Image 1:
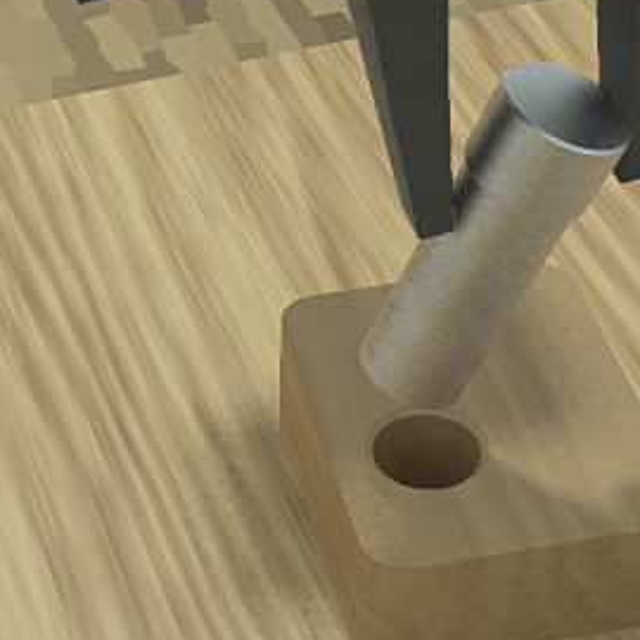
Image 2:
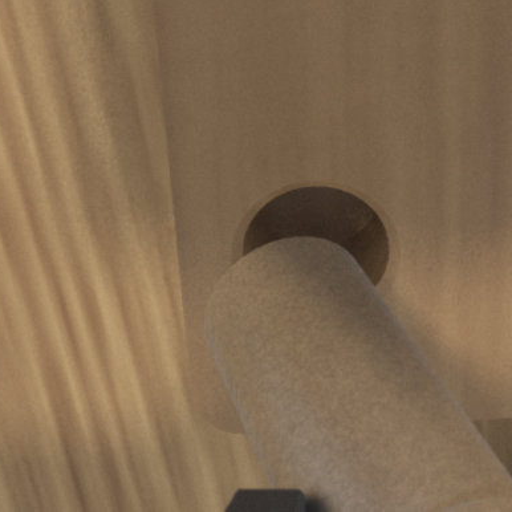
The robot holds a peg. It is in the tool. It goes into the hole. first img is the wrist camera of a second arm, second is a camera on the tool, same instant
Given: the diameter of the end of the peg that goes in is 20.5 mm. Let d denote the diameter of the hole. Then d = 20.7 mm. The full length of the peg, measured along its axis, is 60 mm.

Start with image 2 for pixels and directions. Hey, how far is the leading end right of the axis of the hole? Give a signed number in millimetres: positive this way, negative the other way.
-3.7
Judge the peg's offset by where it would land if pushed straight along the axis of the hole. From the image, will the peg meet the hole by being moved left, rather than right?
No
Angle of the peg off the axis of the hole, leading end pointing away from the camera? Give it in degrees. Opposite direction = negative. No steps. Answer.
-4.5
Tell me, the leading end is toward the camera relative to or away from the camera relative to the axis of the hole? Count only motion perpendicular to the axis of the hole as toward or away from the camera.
toward
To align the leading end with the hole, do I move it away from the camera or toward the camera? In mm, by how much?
2.5 mm away
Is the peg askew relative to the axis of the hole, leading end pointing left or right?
left
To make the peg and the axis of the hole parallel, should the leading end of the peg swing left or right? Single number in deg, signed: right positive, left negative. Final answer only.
19.7
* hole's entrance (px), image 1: (427, 445)
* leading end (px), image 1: (411, 369)
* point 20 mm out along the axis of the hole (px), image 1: (436, 365)
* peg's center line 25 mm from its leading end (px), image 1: (472, 267)
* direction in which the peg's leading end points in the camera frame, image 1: [-0.31, 0.59, 0.75]
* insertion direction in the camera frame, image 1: [0.04, 0.64, 0.77]
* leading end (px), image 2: (286, 308)
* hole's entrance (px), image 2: (316, 257)
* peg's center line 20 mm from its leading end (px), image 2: (346, 412)
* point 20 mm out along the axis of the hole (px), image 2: (317, 336)
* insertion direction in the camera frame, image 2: [-0.12, -0.39, 0.91]
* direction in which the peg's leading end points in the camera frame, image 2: [-0.45, -0.44, 0.78]
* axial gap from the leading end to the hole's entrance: 17.7 mm
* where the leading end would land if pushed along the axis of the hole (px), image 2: (289, 241)
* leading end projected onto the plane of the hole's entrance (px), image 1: (405, 439)
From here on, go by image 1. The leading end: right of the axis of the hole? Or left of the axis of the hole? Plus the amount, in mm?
4.3 mm left
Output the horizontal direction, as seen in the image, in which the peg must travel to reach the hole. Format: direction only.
right
